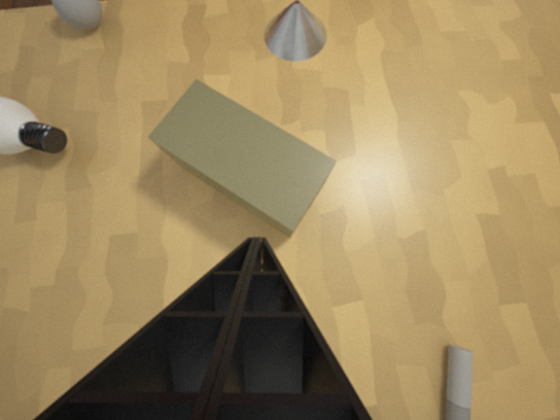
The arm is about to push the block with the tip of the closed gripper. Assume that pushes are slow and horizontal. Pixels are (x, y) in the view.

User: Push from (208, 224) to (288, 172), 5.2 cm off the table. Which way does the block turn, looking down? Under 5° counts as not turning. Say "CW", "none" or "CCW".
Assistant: CCW
